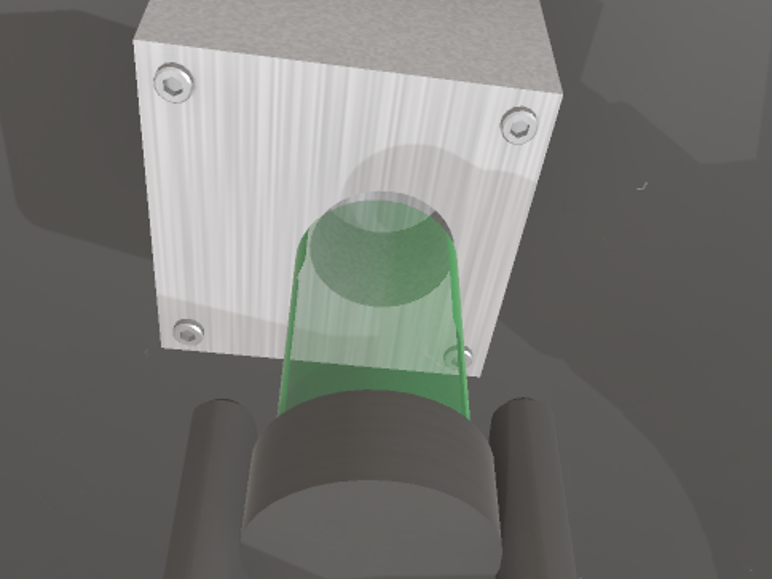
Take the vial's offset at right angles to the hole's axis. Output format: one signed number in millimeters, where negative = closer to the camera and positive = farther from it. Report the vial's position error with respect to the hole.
-13
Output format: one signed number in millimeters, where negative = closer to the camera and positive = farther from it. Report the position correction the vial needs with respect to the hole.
13
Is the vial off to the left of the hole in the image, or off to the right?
It's off to the left.
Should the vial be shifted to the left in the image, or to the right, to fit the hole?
It should be shifted to the right.
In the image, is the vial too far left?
Yes
